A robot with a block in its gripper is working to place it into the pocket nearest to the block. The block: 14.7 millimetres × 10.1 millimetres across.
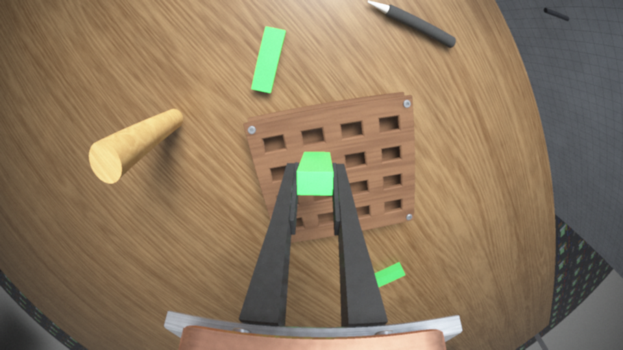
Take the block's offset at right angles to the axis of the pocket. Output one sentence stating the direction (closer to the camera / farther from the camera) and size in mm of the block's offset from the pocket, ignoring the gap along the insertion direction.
The block is 1.4 mm farther from the camera.
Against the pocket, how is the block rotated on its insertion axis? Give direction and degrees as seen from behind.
Clockwise 10.1°
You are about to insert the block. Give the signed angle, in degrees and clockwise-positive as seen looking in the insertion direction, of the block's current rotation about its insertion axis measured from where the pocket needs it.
+10.1°
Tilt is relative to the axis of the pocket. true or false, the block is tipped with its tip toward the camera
false
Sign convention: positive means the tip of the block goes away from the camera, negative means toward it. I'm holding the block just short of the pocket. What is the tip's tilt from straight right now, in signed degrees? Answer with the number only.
11.2
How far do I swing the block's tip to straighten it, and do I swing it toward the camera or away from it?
11.2°, toward the camera
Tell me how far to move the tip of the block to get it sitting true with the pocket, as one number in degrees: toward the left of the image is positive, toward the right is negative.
2.9°
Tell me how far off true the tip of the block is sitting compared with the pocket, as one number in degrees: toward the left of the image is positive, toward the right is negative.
-2.9°
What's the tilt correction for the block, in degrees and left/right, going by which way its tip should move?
2.9° left
